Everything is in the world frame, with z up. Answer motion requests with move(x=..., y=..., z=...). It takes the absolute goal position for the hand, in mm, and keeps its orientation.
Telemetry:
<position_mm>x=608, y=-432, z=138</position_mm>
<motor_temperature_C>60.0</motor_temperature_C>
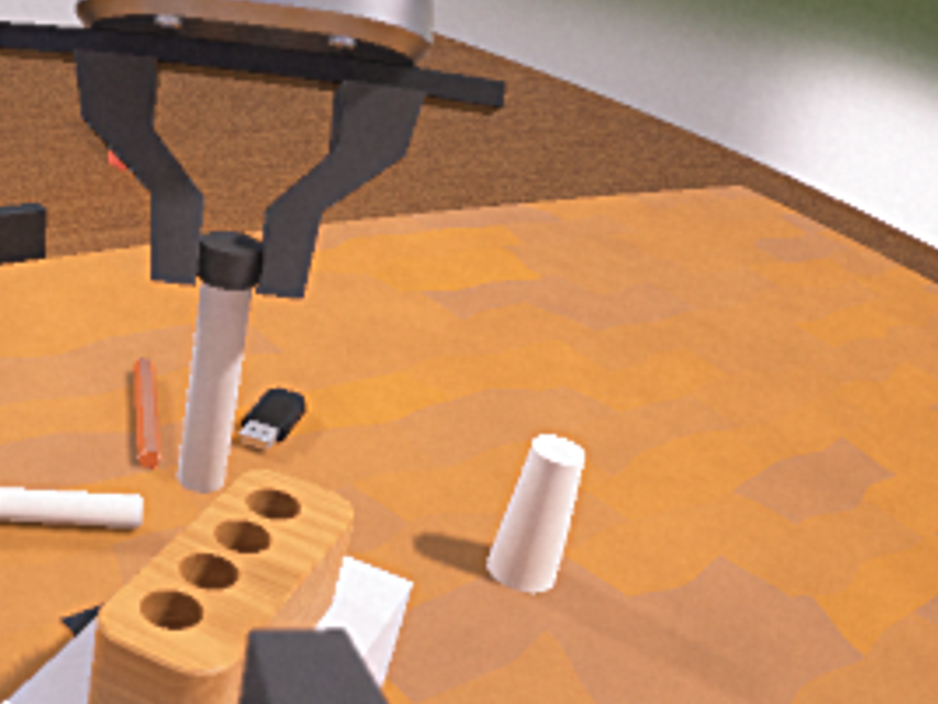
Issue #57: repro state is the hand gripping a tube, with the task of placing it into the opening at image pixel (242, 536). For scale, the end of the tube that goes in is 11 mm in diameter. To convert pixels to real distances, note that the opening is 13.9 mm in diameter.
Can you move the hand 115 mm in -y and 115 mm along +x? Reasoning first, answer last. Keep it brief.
Now at x=608, y=-432, z=138
Move by x=115, y=-115, z=0
x: 608 + 115 = 723
y: -432 - 115 = -547
z: 138 + 0 = 138
Answer: move(x=723, y=-547, z=138)
